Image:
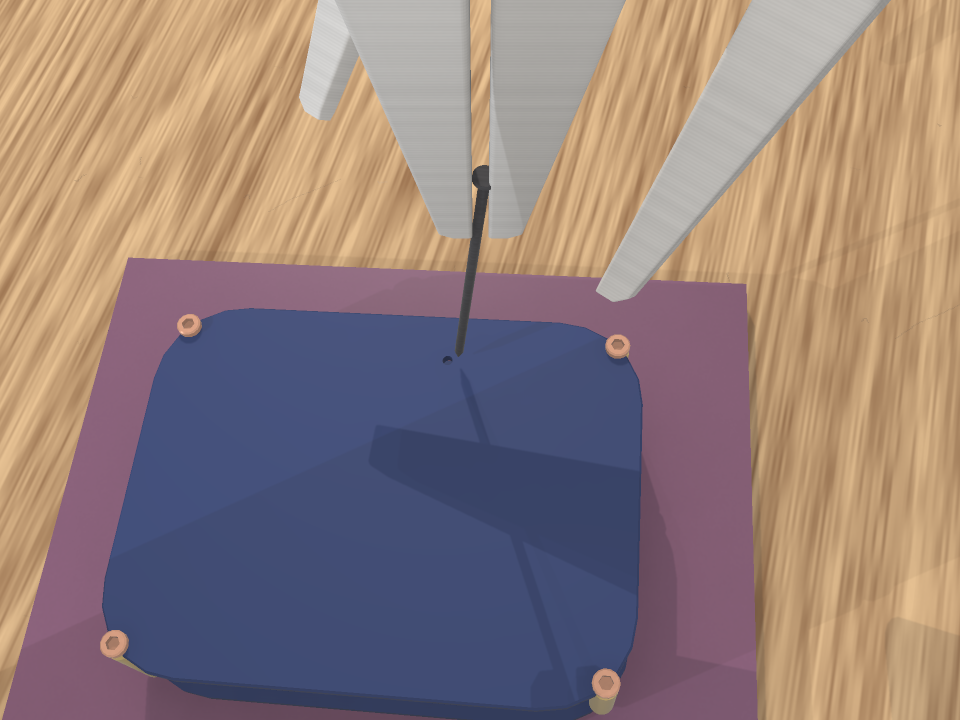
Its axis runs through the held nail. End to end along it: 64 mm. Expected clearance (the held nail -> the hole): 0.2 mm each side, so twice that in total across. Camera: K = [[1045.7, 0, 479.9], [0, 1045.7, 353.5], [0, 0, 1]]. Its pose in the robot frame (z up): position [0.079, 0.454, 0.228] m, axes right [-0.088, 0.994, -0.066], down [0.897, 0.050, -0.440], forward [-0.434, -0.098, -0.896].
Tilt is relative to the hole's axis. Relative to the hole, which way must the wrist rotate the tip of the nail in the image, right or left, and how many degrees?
Right, 8.4 degrees

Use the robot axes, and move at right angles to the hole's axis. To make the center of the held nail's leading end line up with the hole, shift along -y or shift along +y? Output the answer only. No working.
-y

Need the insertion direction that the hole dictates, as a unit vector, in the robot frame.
[0.00, 0.00, -1.00]

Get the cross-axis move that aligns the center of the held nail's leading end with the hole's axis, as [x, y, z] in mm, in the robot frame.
[0.2, -2.4, 0.0]

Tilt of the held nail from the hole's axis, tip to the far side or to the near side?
far side

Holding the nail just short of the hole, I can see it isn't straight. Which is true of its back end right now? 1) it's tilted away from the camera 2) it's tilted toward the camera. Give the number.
2

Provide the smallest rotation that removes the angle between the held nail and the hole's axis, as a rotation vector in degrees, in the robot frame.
[9, 0, 0]

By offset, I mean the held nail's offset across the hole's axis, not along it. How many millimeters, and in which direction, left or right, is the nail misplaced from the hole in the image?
2.3 mm, right

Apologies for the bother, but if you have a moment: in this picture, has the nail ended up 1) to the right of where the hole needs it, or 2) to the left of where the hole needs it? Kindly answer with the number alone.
1
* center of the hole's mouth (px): [447, 360]
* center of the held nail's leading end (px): [458, 356]
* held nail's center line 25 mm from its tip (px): [466, 298]
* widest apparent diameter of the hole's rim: 10 px
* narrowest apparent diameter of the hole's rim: 9 px
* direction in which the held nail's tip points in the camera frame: [-0.08, 0.43, 0.90]
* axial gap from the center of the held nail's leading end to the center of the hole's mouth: 1.7 mm
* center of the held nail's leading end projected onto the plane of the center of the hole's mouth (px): [458, 360]
